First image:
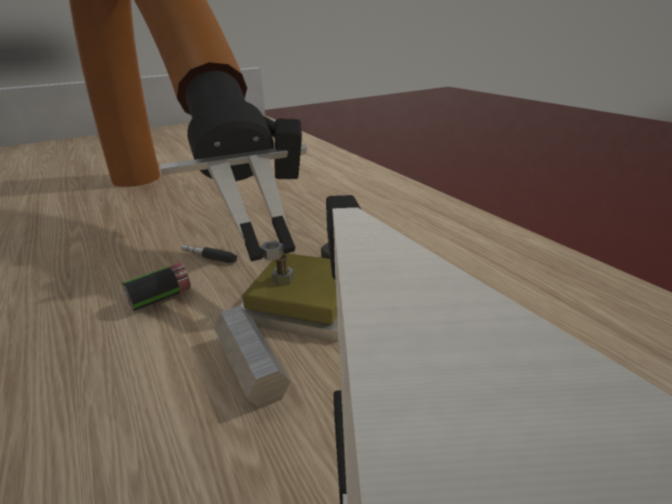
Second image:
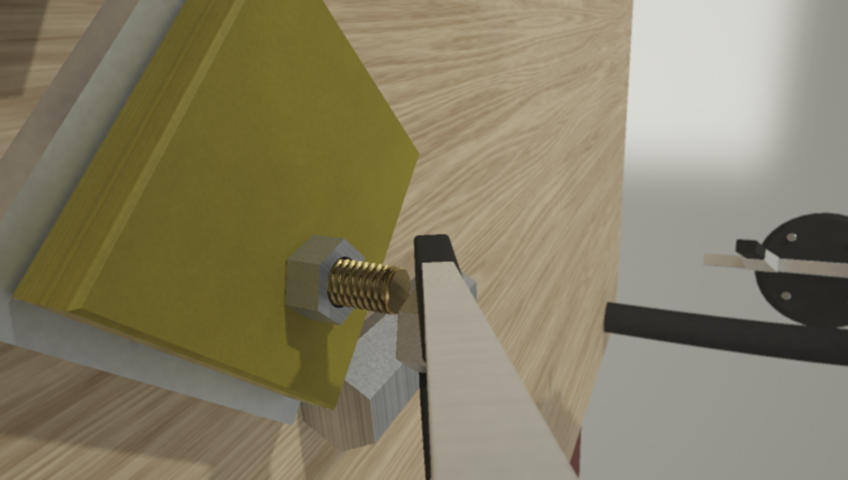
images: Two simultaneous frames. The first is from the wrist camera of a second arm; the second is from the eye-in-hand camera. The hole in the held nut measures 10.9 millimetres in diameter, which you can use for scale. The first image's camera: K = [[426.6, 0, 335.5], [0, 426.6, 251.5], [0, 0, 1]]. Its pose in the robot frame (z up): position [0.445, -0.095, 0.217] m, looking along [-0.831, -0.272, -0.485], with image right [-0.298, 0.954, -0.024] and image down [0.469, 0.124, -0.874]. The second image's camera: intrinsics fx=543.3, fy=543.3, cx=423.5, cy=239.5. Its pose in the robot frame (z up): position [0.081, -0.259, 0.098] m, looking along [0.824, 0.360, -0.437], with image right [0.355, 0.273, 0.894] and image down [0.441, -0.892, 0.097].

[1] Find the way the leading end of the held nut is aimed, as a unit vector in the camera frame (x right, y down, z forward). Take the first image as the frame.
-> [0.03, 0.87, 0.48]

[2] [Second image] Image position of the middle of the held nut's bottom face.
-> (416, 325)

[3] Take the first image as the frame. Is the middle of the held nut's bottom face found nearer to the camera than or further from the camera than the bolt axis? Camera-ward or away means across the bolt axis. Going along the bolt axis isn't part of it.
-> nearer

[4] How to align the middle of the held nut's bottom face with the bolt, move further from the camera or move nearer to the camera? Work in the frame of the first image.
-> further

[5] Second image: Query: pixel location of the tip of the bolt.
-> (399, 291)

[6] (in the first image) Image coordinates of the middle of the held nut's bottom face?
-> (272, 255)

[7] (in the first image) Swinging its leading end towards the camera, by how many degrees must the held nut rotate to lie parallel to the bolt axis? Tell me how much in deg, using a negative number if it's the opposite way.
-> 0

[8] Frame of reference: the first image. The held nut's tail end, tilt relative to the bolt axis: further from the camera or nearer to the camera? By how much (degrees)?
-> 0 degrees

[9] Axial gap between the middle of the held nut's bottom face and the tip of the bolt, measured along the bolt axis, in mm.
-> 3.3 mm

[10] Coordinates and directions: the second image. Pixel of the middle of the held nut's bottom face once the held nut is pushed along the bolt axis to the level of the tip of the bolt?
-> (401, 323)

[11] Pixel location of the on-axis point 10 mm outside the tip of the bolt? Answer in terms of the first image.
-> (280, 245)

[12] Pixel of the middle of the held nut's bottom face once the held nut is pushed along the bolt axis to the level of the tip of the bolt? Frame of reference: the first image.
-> (273, 258)

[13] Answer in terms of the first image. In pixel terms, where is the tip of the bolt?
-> (281, 256)

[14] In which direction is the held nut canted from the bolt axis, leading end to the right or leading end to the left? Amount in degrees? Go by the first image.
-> 0 degrees

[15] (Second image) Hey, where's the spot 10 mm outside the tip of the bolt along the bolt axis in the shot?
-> (445, 298)

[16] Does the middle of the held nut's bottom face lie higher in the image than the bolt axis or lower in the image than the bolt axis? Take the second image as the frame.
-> lower

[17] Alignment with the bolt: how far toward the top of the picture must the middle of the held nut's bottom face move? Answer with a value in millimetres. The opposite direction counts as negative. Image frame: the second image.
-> 6.2
